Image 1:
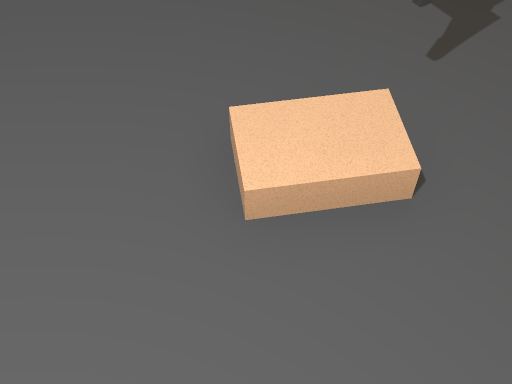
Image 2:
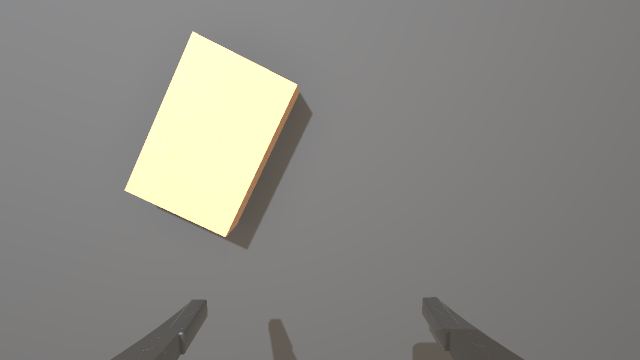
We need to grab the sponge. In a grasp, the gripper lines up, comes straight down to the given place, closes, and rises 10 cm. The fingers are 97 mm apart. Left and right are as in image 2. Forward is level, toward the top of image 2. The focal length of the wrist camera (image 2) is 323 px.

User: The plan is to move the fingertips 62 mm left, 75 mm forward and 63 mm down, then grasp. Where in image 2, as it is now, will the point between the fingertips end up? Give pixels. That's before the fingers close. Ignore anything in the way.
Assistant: (214, 140)

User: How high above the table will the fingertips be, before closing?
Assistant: 22 mm

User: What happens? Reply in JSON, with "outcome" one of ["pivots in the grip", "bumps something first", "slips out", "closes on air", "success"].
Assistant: {"outcome": "success"}

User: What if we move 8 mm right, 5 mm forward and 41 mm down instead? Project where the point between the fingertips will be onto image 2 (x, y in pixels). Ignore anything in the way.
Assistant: (329, 262)

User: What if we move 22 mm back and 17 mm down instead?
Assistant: (315, 331)

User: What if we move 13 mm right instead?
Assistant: (343, 306)

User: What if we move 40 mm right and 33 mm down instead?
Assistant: (386, 275)
